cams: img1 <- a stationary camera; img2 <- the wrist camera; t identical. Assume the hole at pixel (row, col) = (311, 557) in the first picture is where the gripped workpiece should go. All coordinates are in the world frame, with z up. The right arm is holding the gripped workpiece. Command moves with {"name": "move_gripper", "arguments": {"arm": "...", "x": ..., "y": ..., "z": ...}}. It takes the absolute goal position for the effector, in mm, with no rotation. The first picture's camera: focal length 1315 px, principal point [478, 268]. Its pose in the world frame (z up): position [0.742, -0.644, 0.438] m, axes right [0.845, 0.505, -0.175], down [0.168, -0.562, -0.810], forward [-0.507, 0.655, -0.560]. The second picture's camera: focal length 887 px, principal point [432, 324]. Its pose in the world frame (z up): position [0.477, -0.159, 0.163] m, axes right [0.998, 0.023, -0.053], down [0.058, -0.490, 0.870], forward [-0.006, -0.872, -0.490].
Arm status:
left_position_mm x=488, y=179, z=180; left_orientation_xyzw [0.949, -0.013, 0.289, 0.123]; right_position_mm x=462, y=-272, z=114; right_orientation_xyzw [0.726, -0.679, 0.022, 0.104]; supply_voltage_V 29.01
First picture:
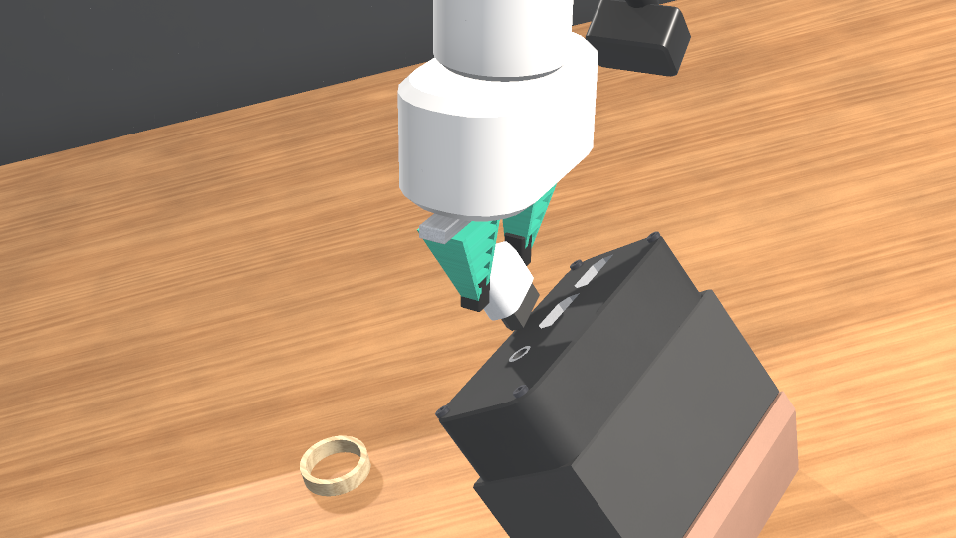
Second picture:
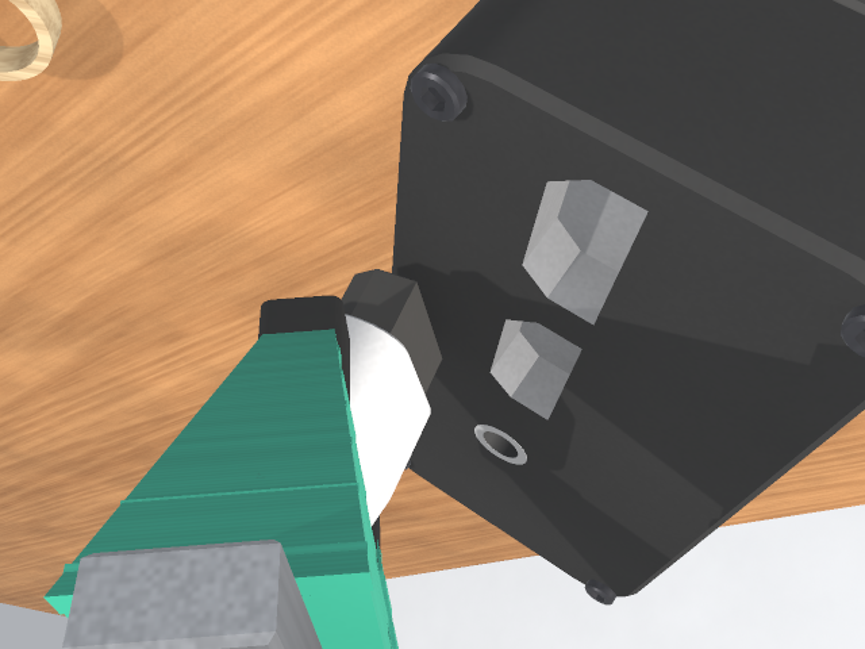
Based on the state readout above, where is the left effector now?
x=488, y=179, z=180
